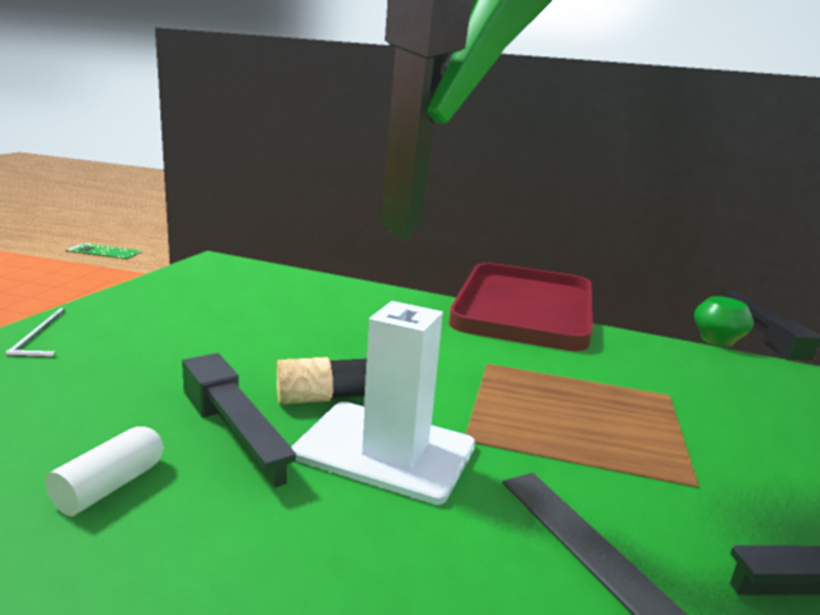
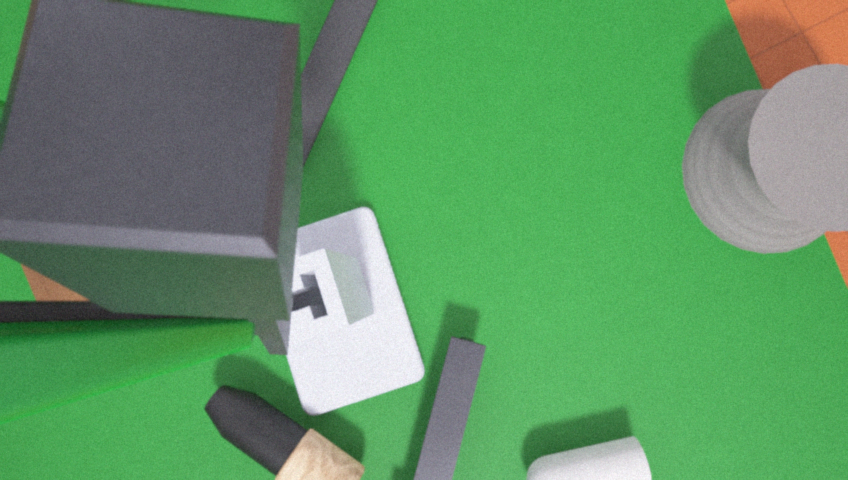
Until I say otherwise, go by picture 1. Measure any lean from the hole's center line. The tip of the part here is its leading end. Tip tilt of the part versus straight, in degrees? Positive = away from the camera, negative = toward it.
+18°
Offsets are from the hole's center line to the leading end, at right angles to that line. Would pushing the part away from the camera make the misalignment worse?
Yes
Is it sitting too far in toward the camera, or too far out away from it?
Too far out away from it
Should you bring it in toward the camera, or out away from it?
In toward the camera
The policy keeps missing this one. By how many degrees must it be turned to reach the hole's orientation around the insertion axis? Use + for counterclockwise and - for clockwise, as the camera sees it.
21°
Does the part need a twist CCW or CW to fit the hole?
It needs a 21° twist CCW.
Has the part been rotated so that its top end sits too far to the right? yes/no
yes
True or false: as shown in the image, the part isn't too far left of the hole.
False
